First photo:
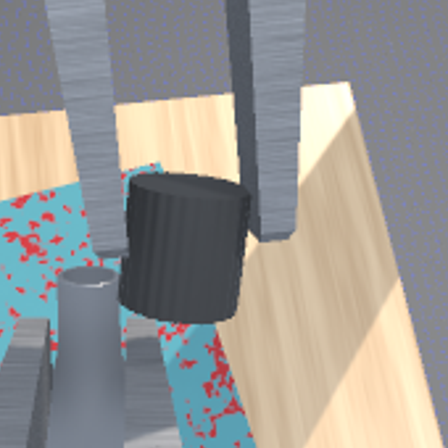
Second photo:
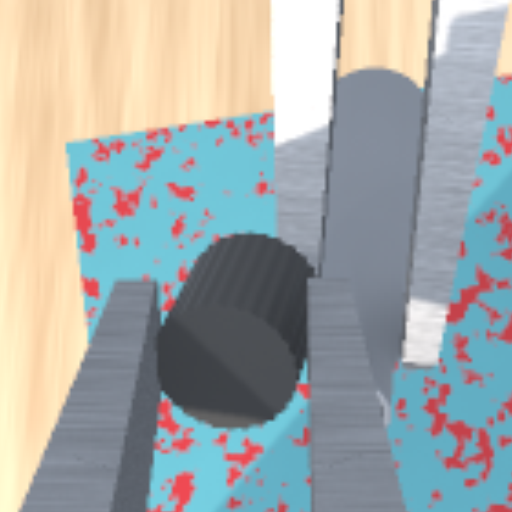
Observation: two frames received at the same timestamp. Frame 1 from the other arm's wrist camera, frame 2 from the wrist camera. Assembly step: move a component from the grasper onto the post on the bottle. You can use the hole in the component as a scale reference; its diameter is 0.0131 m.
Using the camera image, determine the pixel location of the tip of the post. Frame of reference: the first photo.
[88, 274]

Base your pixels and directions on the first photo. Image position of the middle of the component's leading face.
[177, 303]

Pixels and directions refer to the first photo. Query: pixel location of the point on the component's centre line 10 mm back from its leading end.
[184, 241]

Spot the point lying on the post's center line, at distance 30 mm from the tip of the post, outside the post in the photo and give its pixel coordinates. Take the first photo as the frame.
[86, 107]

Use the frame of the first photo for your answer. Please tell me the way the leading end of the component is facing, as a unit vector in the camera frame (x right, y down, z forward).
[-0.10, 0.96, 0.25]

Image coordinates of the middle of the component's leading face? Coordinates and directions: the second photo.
[255, 292]

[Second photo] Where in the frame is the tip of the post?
[352, 414]

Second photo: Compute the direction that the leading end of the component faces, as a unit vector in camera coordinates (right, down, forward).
[0.19, -0.45, 0.87]

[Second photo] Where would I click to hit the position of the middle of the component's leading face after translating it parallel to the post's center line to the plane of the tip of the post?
[257, 284]

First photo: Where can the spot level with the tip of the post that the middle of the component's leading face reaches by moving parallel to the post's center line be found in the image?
[176, 315]

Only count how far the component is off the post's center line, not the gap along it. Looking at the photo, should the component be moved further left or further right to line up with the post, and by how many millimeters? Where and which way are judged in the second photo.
Further right, 16.2 mm

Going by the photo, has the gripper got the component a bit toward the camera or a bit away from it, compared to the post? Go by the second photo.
A bit toward the camera, 19.6 mm.

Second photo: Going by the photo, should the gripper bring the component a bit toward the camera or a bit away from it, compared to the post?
A bit away from the camera, 19.6 mm.

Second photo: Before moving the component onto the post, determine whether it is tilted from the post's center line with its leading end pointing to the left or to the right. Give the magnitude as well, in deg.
5° right

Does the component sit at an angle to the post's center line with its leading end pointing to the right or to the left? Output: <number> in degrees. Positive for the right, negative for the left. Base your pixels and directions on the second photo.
5

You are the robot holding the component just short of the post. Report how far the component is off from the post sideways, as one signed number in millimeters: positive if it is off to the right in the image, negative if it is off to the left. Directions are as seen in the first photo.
+14.8 mm

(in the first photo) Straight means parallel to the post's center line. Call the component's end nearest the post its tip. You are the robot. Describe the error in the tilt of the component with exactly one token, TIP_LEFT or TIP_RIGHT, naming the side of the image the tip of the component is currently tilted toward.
TIP_LEFT

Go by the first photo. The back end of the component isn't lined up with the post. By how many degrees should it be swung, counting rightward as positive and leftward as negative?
-6°
